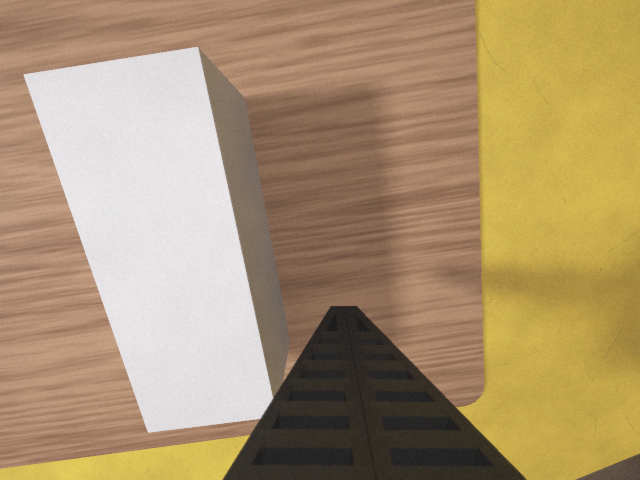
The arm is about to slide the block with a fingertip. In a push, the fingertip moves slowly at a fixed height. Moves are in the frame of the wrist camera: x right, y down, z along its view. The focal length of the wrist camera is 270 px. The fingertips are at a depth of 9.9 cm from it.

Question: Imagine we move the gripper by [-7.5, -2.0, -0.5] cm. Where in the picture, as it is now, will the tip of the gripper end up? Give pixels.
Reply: [129, 262]

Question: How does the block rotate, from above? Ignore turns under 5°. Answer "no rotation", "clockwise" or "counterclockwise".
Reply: clockwise
